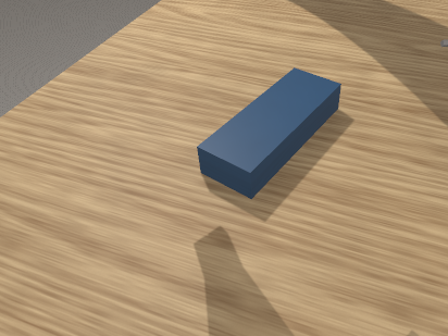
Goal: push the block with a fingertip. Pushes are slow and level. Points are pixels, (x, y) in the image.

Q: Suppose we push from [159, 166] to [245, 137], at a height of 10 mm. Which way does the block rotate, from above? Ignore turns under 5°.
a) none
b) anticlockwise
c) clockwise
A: b
